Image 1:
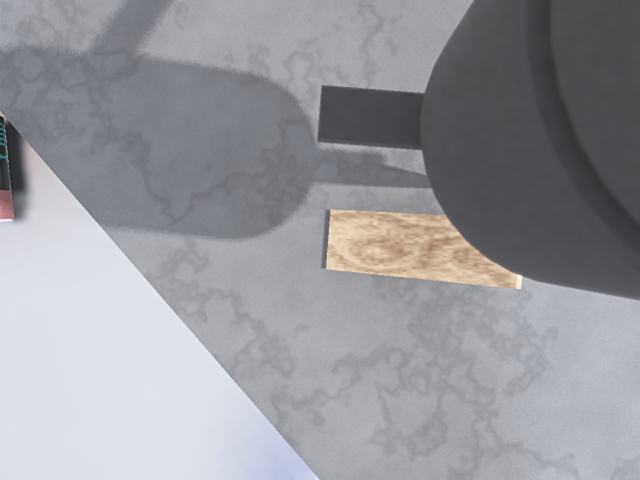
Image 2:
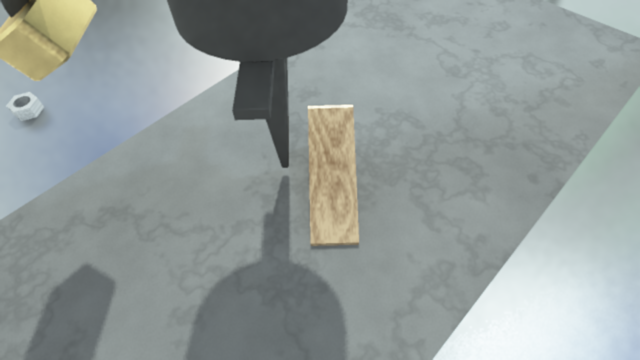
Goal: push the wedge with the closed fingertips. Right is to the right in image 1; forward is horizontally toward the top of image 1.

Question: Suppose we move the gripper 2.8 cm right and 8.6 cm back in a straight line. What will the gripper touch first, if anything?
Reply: The wedge
